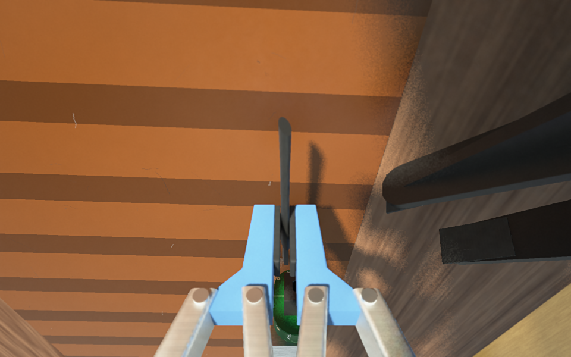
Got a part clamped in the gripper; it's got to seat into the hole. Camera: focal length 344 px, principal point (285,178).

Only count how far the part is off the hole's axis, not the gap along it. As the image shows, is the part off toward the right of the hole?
No

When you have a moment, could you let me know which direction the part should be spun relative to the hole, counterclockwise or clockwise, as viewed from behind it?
Clockwise
